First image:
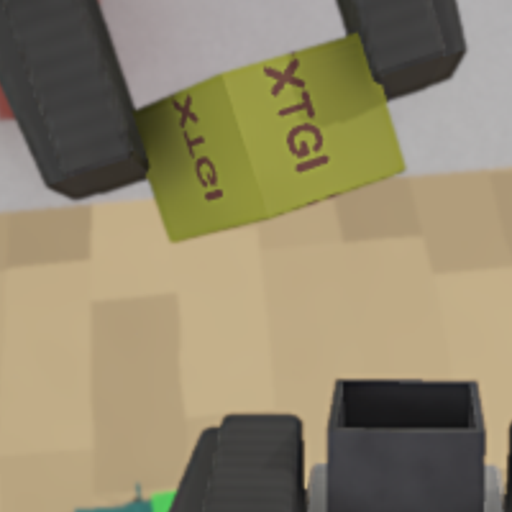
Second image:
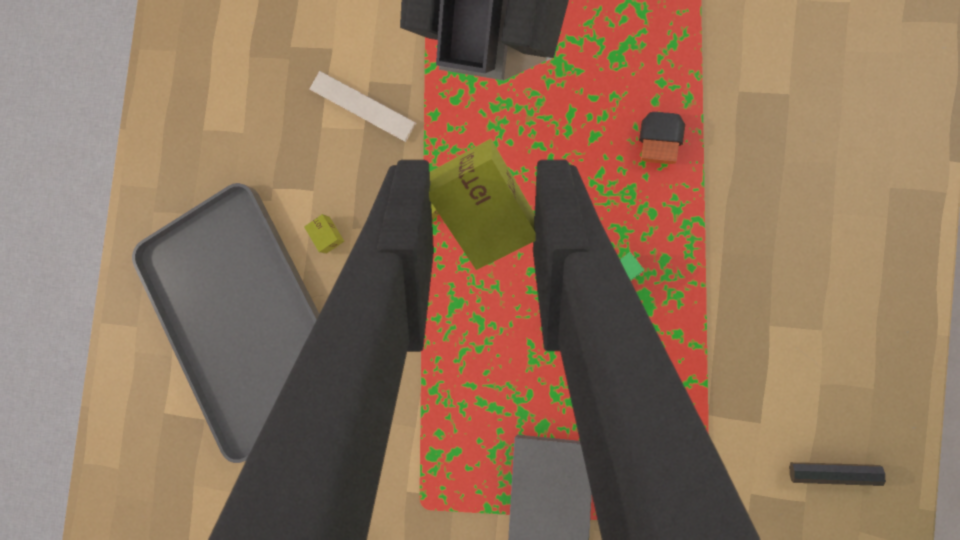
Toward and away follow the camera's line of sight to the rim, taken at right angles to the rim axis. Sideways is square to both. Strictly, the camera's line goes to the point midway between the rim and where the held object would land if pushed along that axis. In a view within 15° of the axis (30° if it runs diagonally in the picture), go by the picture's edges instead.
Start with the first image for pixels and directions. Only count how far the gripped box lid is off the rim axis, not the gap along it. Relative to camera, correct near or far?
Near

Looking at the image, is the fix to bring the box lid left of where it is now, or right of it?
The fix is to bring it right.

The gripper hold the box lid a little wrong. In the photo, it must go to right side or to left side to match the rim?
Right side

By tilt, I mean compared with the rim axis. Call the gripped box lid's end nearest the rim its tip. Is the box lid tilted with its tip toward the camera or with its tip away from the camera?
It's tilted 5° with its tip toward the camera.

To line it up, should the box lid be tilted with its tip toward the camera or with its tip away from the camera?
Tilt it 5° with its tip away from the camera.

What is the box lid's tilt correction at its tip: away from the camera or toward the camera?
The tip needs 5° away from the camera.

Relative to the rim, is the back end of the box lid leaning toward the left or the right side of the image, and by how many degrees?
Toward the left side, 18 degrees

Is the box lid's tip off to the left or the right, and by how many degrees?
The right, 18°

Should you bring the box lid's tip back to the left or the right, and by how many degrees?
The left, 18°
